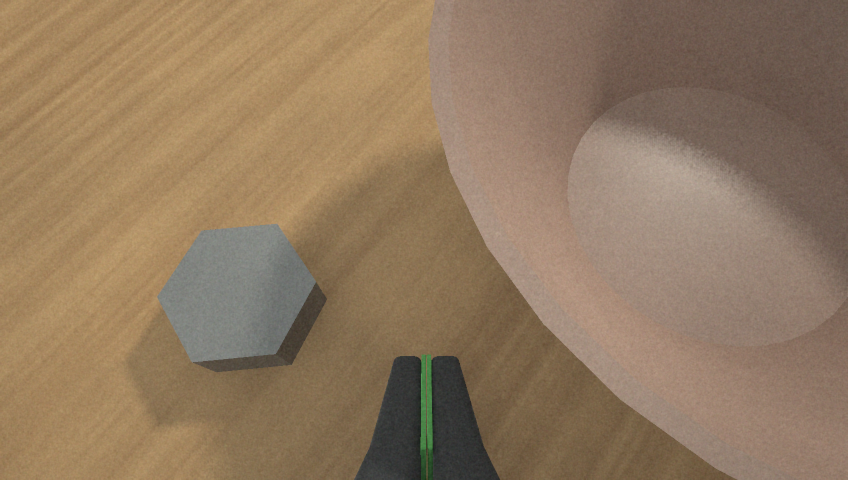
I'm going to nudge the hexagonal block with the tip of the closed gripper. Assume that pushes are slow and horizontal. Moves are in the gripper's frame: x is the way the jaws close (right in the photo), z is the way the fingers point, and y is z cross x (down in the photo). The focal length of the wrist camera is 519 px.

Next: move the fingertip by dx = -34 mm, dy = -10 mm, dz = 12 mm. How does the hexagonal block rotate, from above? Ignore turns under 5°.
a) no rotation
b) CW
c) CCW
a

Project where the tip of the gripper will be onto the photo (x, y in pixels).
[284, 313]

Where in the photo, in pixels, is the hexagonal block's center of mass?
[246, 298]

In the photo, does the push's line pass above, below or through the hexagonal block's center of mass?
Through it
